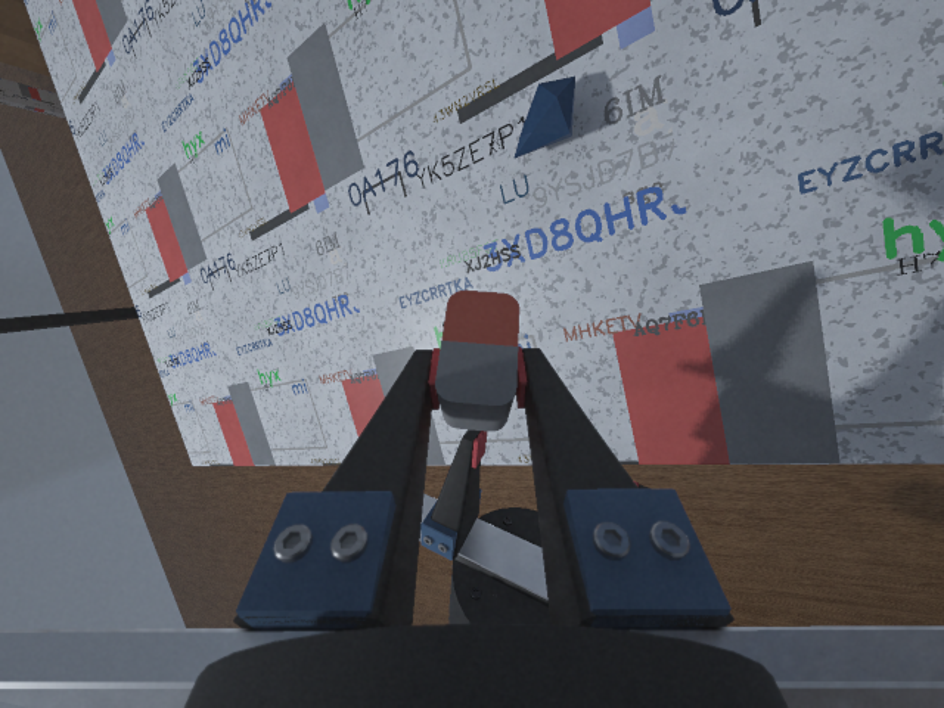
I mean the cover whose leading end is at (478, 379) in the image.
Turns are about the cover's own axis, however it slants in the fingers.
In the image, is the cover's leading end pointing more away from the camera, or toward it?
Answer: away
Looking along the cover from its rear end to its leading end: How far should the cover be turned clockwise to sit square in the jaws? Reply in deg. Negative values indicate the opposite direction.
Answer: -6
